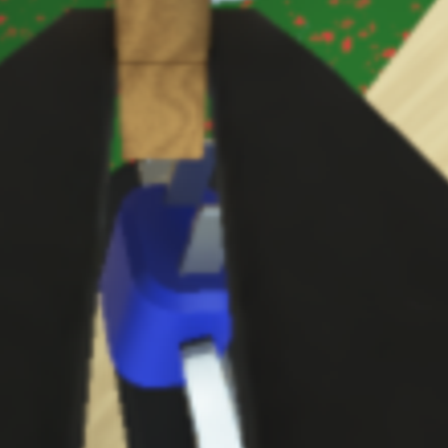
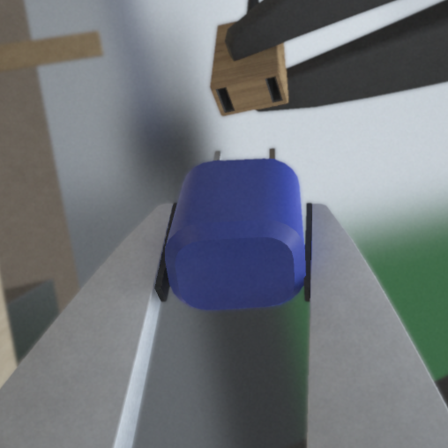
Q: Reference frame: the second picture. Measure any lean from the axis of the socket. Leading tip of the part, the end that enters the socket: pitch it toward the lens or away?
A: Toward the lens
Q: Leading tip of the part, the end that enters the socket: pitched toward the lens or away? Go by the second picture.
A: Away
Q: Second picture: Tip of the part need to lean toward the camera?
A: Yes
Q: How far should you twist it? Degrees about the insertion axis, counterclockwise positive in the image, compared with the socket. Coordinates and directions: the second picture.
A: +11
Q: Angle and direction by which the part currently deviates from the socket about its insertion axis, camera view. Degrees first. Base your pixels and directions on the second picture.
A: 11° clockwise
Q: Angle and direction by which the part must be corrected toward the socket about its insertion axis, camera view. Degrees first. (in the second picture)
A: 11° counterclockwise
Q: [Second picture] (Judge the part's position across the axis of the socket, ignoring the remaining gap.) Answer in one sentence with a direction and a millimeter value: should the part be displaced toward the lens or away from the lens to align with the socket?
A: It should be displaced 7.5 mm toward the lens.
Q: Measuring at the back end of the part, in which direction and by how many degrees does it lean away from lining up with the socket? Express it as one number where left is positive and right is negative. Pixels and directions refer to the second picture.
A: +2°
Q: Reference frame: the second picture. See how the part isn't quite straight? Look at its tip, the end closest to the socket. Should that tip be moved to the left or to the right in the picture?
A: Left
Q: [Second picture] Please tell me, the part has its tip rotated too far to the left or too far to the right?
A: Too far to the right.
